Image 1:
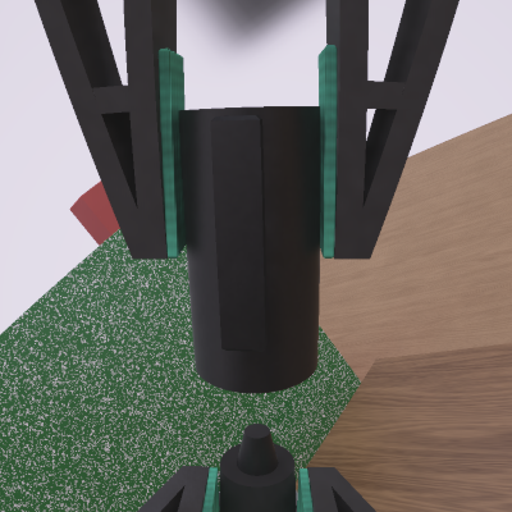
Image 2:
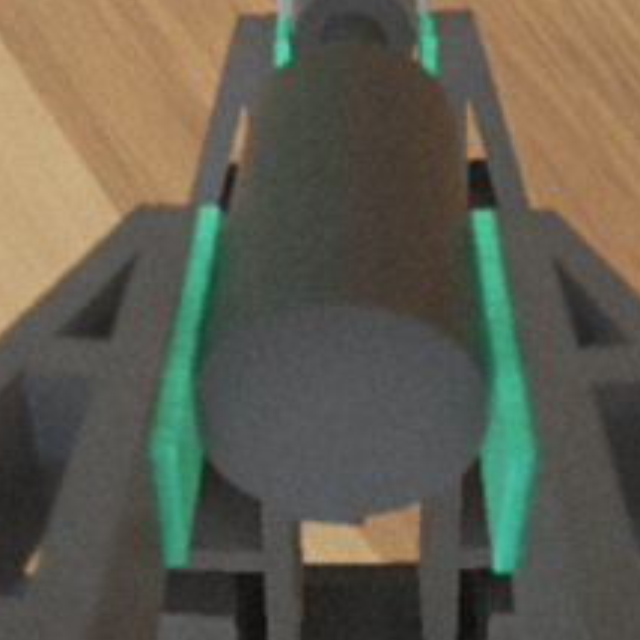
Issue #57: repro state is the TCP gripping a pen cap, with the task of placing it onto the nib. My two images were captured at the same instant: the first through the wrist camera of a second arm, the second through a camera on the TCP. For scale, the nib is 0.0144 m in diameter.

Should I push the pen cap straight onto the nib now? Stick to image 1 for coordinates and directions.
Yes. It's lined up and straight, so slide it straight on.
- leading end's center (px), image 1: (256, 363)
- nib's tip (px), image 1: (257, 430)
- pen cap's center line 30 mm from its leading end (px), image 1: (250, 167)
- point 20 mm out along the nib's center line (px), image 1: (255, 320)
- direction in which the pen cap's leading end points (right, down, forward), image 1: [0.03, 0.93, 0.37]
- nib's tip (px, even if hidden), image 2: (353, 72)
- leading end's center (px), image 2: (352, 133)
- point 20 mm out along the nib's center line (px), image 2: (351, 174)
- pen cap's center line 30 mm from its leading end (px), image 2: (343, 340)
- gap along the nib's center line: 13 mm
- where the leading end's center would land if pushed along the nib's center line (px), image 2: (353, 71)
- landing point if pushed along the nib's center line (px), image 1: (257, 430)

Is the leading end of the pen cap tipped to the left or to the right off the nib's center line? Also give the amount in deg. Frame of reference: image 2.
right, 0.7°
